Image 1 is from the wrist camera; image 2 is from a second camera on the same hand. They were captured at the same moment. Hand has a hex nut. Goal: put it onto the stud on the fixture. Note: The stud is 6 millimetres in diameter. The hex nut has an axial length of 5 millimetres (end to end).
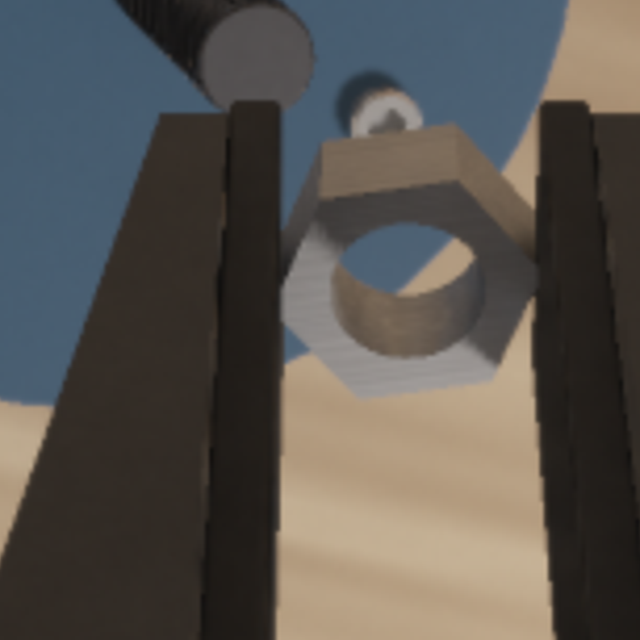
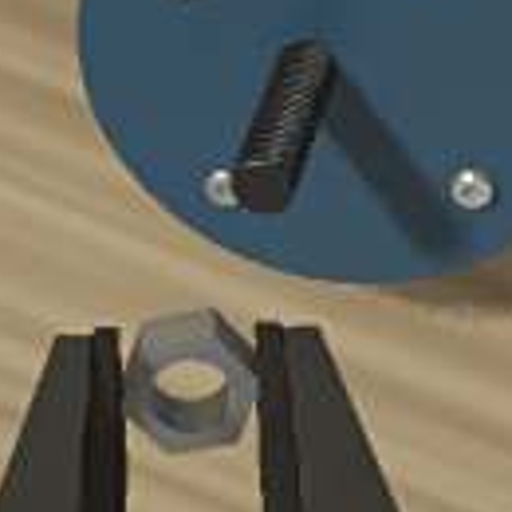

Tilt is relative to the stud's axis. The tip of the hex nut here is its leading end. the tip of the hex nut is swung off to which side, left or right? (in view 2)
left

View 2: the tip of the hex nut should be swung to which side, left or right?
right

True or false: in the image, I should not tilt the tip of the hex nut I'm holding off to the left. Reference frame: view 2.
True

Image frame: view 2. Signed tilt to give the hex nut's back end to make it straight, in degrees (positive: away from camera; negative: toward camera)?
+18°

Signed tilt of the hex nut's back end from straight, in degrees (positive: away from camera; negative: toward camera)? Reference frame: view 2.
-18°

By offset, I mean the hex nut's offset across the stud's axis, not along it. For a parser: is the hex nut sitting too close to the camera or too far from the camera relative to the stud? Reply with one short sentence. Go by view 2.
It is too close to the camera.

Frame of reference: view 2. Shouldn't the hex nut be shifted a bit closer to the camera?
No

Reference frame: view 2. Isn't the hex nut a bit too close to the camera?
Yes
